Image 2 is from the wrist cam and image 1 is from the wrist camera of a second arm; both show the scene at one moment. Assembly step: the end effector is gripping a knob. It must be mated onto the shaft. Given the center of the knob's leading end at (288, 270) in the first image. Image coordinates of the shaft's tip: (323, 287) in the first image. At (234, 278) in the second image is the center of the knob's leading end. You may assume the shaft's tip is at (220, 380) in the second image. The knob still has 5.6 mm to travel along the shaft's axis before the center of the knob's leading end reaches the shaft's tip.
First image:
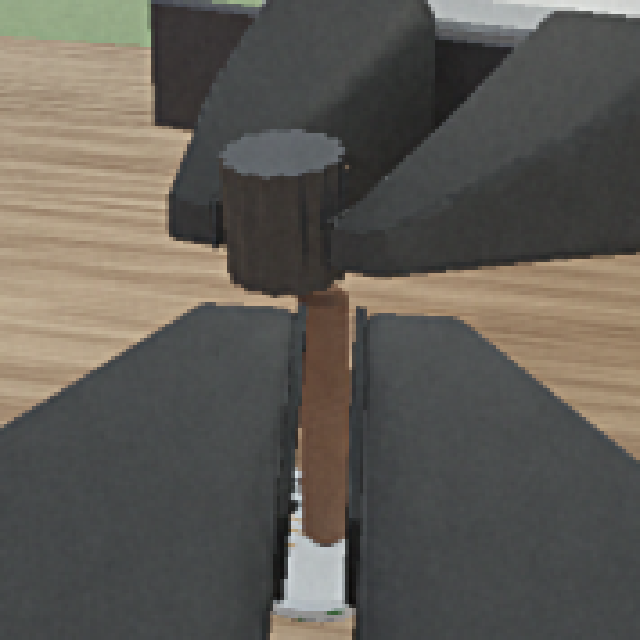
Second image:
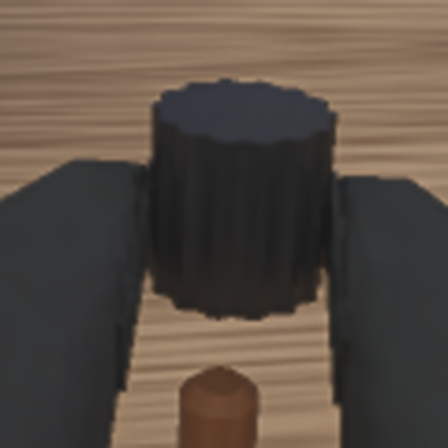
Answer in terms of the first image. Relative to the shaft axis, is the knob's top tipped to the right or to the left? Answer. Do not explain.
left
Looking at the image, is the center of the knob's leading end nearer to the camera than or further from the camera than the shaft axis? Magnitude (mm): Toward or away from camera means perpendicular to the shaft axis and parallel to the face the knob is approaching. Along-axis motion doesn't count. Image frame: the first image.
nearer, 7.1 mm
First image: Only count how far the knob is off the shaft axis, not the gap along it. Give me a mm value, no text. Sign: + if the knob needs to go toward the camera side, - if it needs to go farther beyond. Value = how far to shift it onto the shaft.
-7.1
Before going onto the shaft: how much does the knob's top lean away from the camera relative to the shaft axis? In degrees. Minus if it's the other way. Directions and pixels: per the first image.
-3.5
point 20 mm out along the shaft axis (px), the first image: (321, 150)
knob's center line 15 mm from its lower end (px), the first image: (282, 166)
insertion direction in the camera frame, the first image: [0.00, 0.91, 0.42]
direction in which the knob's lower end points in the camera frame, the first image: [0.03, 0.88, 0.47]
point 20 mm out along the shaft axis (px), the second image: (231, 183)
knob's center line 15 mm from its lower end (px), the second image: (243, 129)
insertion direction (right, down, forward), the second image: [-0.06, 0.89, 0.46]
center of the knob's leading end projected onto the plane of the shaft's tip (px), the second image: (231, 328)
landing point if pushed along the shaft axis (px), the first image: (289, 308)
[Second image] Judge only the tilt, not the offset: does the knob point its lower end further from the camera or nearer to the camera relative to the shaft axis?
nearer
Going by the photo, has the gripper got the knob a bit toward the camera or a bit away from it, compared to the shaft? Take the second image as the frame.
A bit away from the camera, 8.5 mm.
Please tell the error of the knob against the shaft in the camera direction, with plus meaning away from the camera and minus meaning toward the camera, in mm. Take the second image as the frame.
+8.5 mm
